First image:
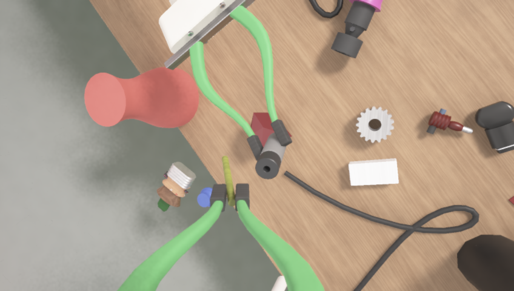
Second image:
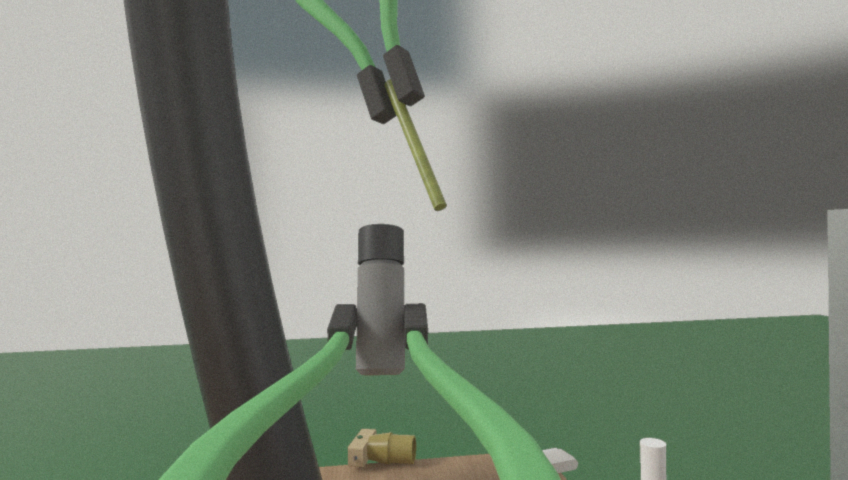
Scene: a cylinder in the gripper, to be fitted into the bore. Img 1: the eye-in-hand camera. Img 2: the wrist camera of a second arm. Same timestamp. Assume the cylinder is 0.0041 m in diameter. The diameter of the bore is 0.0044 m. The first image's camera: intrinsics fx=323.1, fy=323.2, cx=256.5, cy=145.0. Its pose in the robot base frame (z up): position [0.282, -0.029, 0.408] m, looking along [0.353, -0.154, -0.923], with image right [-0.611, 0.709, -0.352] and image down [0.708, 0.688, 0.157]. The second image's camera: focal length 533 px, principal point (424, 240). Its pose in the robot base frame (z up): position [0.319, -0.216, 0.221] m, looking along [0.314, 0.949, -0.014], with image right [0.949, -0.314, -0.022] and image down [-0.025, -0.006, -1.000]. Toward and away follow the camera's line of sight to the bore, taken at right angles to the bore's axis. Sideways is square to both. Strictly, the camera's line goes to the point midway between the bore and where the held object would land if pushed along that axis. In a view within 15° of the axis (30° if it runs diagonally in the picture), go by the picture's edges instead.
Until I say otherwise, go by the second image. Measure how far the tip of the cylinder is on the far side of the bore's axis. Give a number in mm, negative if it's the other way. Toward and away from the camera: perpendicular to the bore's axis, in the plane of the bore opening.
-20.0
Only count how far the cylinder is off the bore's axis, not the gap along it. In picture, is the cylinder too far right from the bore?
Yes
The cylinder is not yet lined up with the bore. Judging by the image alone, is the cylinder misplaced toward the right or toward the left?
Toward the right
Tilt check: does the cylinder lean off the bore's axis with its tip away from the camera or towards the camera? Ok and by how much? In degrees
Towards, 12 deg
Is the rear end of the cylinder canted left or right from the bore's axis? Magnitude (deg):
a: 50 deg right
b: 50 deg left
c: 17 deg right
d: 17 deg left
d
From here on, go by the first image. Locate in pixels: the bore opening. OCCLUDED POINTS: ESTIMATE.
(266, 169)
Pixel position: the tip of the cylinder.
(225, 158)
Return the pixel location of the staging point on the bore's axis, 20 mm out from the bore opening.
(260, 185)
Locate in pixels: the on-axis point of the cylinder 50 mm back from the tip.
(232, 202)
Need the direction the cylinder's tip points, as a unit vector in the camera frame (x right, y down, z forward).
[-0.16, -0.39, 0.91]
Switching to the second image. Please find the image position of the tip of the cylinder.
(440, 207)
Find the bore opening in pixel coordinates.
(381, 230)
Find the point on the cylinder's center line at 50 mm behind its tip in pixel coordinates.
(391, 85)
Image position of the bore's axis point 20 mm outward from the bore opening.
(381, 173)
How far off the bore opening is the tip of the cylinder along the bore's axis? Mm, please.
0.8 mm
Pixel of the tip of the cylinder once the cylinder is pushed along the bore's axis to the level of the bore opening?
(440, 210)
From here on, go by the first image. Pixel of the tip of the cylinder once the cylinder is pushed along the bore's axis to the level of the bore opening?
(225, 157)
